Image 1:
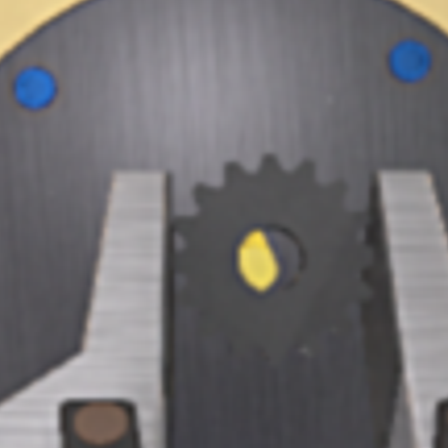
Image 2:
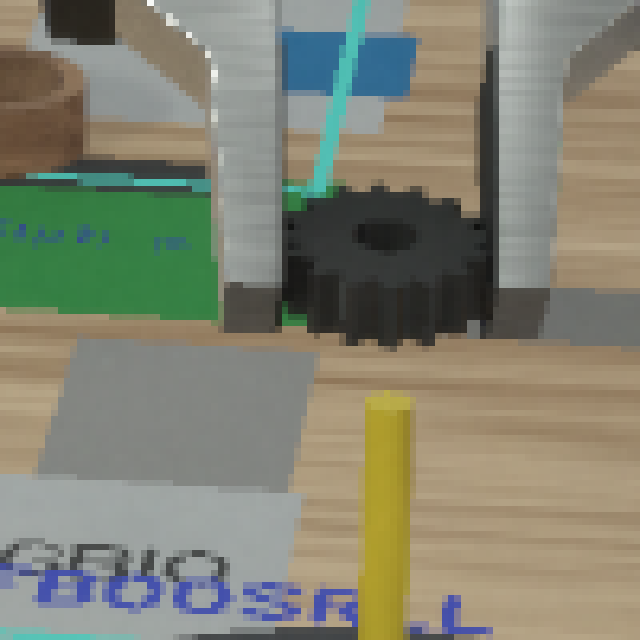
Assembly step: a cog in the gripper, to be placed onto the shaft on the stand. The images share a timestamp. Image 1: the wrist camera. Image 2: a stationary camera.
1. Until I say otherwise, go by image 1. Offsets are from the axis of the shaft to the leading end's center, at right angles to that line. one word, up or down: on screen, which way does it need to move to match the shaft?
down
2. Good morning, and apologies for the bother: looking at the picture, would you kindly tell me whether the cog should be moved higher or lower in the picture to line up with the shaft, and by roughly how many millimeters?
Lower, by 3 mm
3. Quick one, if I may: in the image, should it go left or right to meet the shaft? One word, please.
left
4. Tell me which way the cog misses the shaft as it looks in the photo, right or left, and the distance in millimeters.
Right, 1 millimeter
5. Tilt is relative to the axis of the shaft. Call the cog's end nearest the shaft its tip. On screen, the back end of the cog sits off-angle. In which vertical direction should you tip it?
Down
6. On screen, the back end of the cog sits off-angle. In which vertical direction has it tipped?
Up
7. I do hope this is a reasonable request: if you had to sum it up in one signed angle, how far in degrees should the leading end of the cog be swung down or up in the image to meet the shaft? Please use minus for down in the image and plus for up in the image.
+8°
